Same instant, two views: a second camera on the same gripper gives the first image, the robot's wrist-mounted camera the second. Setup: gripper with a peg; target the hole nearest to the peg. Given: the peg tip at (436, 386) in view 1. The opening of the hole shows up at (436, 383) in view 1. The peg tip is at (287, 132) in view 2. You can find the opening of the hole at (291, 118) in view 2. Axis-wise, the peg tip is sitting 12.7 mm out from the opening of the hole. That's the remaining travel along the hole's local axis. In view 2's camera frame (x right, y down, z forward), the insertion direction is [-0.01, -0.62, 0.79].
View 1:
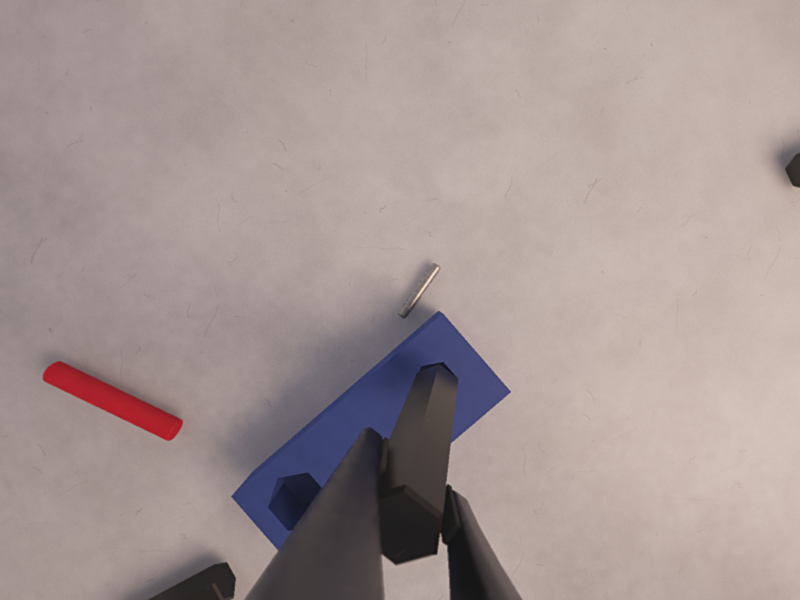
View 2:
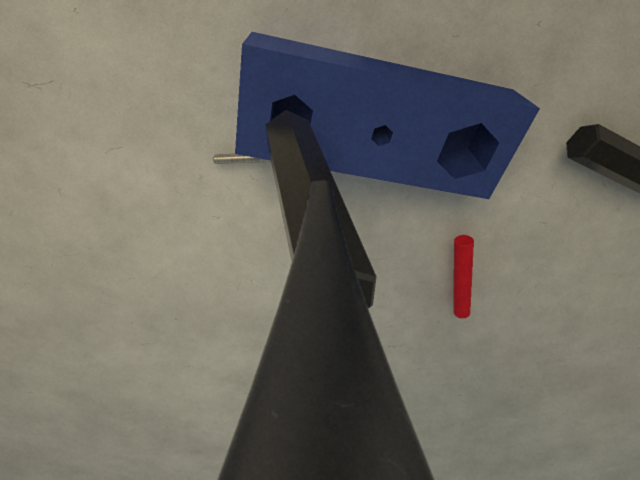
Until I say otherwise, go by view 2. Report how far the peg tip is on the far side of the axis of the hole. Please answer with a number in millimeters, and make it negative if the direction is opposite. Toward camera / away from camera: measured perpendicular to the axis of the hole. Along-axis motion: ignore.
1.5
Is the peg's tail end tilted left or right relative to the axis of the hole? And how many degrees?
Right, 11 deg
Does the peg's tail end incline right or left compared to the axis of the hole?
Right
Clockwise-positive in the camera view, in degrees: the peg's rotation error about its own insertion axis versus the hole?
-12°
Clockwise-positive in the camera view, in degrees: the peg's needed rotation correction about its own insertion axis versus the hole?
12°
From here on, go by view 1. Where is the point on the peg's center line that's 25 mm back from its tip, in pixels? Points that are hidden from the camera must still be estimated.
(430, 410)
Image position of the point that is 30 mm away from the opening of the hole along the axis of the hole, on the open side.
(441, 400)
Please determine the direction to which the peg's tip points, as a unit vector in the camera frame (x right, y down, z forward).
[0.17, -0.14, 0.98]
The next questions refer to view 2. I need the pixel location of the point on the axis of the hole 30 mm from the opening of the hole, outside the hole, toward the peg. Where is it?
(286, 147)
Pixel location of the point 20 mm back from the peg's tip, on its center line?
(294, 156)
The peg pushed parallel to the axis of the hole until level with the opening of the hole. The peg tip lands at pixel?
(289, 121)
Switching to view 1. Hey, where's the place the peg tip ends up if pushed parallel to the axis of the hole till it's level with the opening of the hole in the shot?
(434, 379)
